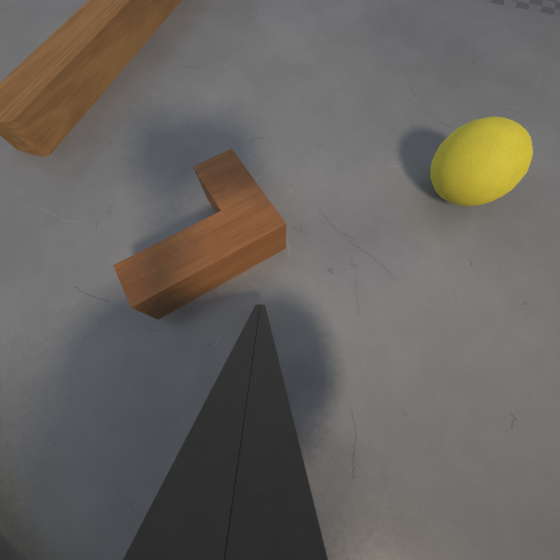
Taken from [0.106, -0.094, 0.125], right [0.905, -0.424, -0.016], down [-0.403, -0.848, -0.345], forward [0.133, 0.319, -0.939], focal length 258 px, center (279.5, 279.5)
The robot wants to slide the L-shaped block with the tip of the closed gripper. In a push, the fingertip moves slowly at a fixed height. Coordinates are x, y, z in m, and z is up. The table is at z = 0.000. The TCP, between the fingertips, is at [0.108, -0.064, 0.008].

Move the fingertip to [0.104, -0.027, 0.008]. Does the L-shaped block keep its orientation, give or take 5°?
Yes

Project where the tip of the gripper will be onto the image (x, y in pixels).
[223, 249]

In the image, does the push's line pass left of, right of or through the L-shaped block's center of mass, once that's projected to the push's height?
Through it
